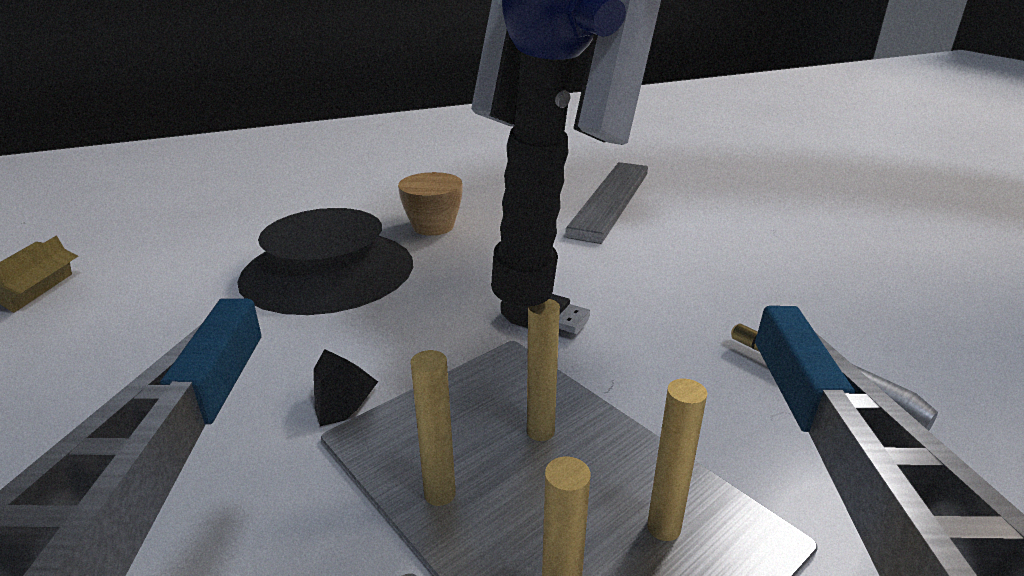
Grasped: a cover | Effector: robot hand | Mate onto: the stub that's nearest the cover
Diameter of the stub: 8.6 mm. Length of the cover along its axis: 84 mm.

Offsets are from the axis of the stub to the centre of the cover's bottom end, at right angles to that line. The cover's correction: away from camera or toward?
Toward the camera.
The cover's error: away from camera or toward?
Away from the camera.
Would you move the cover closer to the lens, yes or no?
Yes
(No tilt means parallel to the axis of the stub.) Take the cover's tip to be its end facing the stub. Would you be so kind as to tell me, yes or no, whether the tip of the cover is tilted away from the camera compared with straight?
Yes
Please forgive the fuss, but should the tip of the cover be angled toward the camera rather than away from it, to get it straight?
Yes
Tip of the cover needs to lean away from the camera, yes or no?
No
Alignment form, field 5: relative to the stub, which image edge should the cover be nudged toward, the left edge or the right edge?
Right edge
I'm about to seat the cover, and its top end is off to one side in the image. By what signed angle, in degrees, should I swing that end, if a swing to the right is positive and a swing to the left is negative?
-5°
